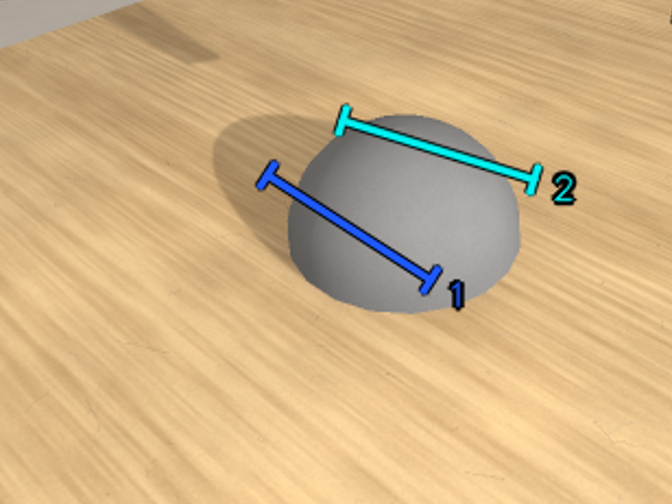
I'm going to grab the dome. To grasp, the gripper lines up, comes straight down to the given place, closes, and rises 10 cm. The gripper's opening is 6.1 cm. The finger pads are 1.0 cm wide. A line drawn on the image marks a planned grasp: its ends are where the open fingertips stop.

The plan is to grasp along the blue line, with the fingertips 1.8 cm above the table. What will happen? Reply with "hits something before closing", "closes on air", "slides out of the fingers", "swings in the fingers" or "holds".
slides out of the fingers
